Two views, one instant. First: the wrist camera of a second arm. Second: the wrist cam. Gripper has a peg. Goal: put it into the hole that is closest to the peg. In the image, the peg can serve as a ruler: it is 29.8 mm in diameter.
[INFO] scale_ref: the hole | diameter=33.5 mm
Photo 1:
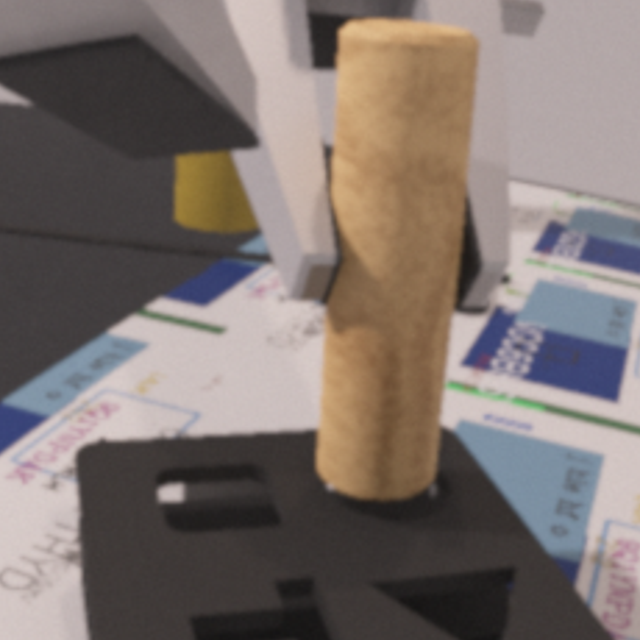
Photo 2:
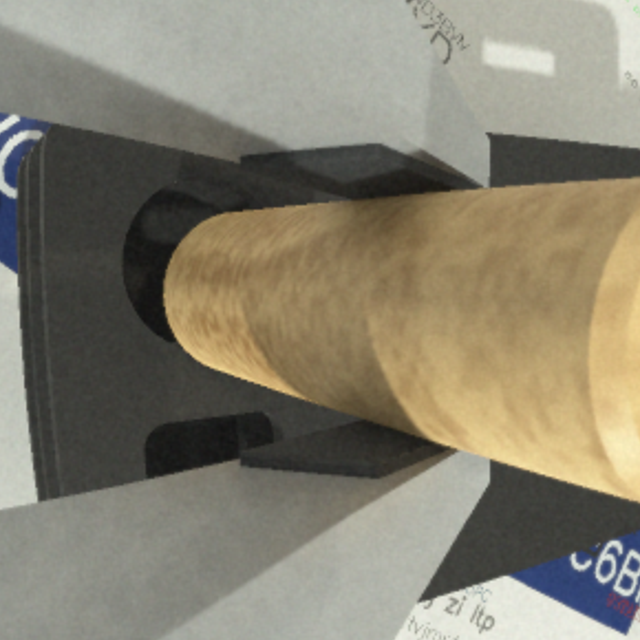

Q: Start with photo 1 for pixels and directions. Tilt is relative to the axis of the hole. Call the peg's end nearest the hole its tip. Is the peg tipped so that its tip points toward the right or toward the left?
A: Its tip points toward the right.
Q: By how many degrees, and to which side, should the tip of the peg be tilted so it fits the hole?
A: 2° to the left
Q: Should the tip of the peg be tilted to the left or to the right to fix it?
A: The tip should be tilted to the left.
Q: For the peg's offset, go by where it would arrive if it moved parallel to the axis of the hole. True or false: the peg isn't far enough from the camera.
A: True
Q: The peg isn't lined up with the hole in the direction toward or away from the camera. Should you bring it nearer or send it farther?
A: Farther
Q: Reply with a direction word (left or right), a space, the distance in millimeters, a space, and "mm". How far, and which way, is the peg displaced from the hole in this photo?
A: left 3.8 mm
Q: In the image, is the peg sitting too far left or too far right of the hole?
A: Left
